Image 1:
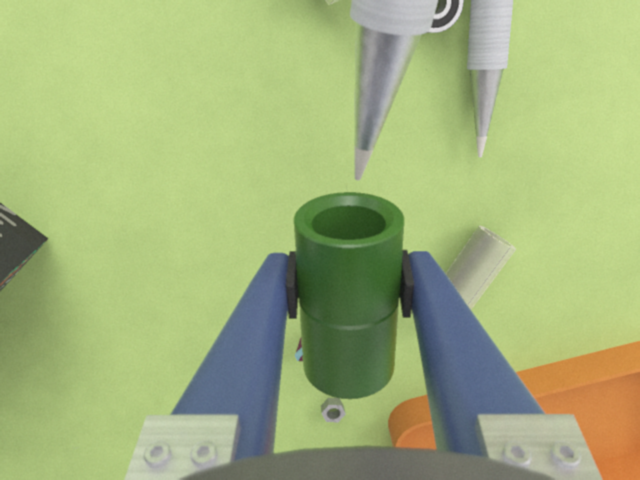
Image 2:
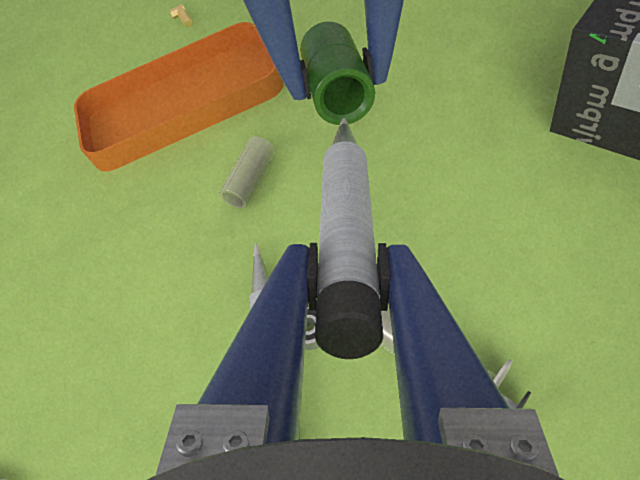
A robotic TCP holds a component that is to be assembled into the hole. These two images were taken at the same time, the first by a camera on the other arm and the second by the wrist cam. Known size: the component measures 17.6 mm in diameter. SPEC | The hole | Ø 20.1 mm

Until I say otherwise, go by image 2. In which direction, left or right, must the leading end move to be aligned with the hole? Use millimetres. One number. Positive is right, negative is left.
+3.7

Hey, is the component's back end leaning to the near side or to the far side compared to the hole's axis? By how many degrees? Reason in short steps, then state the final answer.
If it were straight, the component would be seen about 33° from end-on
It's seen about 23° from end-on
Its back end leans 33 - 23 = 10° to the near side, so its leading end points to the far side
=> near side, 10 degrees

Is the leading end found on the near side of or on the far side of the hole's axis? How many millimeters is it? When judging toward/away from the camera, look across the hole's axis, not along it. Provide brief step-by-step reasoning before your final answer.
Image 2: leading end at (344, 119), hole at (344, 98)
Image 1: leading end at (357, 178), hole at (348, 216)
Let g be the gap along the axis, d the offset away from image 2's camera, and s the offset to the right in image 2
s ≈ -3.7 mm
In image 2 it looks 8.8 mm out along the axis: 0.52 g + 0.85 d + 0.01 s = 8.8
In image 1 it looks 10.1 mm out along the axis: 0.87 g + 0.48 d - 0.11 s = 10.1
Solving: g = 8.2 mm, d = 5.4 mm
=> far side, 5.4 mm

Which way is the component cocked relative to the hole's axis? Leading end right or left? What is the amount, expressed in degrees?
right, 7 degrees
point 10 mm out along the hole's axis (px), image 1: (348, 182)
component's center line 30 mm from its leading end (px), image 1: (379, 70)
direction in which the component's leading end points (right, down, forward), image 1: [-0.12, 0.74, 0.66]
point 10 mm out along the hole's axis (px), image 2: (348, 109)
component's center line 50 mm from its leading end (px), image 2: (345, 171)
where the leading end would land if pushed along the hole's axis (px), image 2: (340, 110)
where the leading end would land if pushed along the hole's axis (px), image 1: (357, 205)

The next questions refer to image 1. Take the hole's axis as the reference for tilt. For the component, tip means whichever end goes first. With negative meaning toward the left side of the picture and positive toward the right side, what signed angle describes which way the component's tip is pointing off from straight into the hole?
-9°

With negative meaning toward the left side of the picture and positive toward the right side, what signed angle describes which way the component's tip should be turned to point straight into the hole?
+9°

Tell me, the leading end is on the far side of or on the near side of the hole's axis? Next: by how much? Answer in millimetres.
far side, 6.1 mm

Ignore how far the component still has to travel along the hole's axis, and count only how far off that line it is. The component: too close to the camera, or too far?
Too far
